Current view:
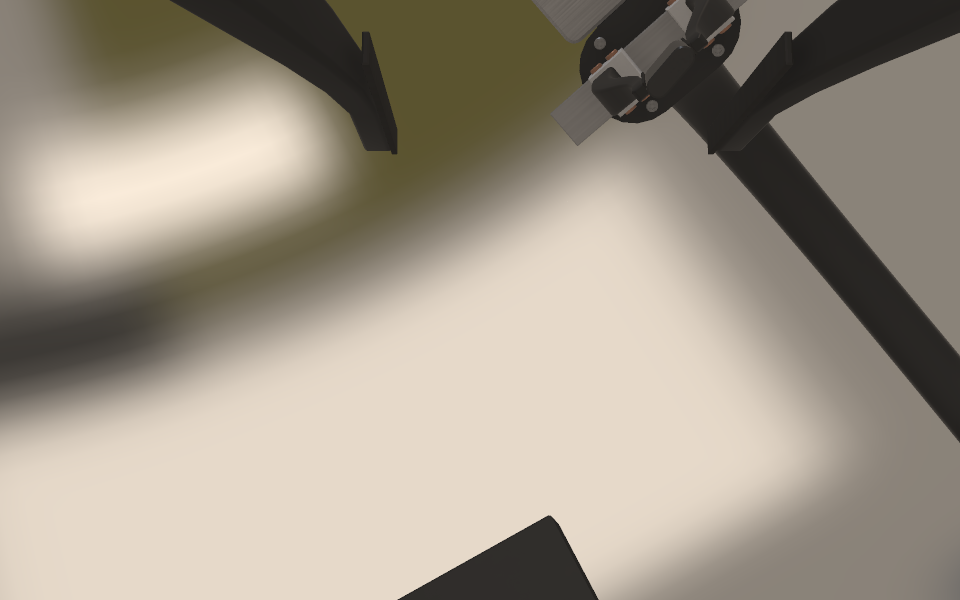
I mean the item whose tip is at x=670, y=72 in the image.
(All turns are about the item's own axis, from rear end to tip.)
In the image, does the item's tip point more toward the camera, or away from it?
toward
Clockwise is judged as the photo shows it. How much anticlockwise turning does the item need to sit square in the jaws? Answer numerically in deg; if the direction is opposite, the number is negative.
-9
